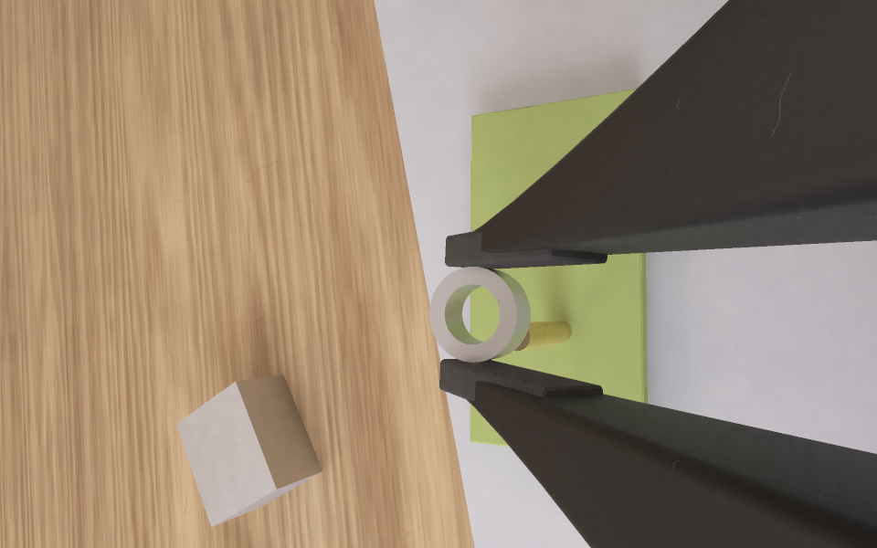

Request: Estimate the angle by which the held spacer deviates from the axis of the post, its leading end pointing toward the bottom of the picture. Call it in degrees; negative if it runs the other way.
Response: 0

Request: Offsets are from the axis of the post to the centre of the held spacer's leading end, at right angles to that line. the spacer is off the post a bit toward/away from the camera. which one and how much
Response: away, 5 mm

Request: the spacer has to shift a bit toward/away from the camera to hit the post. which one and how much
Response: toward, 5 mm

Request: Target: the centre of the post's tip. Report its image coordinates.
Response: (516, 336)

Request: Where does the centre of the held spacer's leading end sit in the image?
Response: (487, 313)

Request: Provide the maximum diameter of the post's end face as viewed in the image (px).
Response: 28

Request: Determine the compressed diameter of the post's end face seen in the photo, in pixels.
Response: 26

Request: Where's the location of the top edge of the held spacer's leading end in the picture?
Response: (484, 269)

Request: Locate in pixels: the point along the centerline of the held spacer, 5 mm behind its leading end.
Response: (479, 314)

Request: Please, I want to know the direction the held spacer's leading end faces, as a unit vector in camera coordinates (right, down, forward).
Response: [0.46, 0.05, 0.89]

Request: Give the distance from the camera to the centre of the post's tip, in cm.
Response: 13.5 cm

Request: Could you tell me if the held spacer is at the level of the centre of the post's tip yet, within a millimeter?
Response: no

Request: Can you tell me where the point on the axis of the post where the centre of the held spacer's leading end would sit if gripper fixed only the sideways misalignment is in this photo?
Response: (510, 337)

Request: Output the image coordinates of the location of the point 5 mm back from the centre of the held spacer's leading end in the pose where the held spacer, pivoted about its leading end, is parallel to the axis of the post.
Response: (479, 314)

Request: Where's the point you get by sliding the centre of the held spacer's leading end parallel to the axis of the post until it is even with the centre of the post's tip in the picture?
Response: (494, 313)

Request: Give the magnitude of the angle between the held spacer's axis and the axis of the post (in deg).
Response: 0
